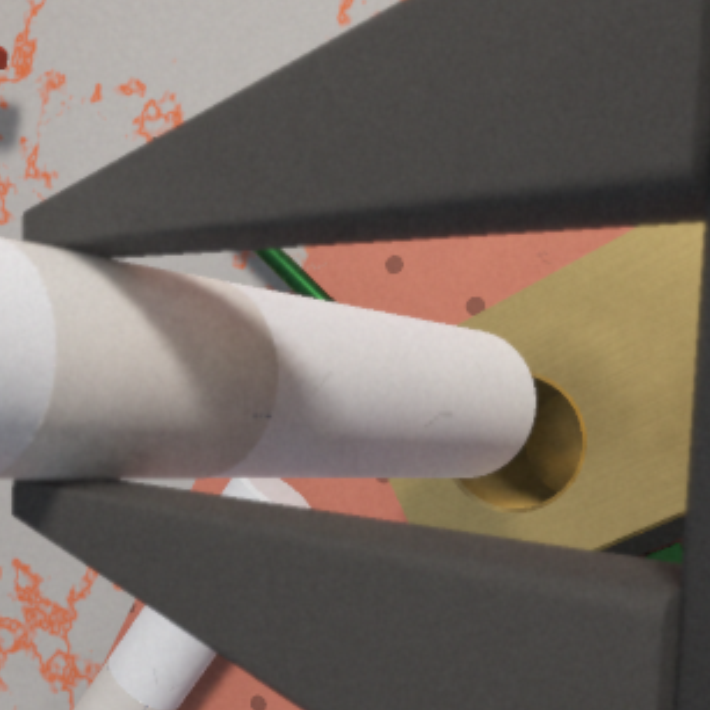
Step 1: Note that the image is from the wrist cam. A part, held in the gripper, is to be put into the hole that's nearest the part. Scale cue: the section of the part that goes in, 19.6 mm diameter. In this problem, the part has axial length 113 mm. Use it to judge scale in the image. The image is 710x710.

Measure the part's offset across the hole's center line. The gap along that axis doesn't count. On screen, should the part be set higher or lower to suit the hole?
lower

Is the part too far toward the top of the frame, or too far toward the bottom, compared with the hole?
Too far toward the top

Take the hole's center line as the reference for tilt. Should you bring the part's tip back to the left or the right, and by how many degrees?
The left, 11°

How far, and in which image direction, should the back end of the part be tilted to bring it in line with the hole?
11° to the right
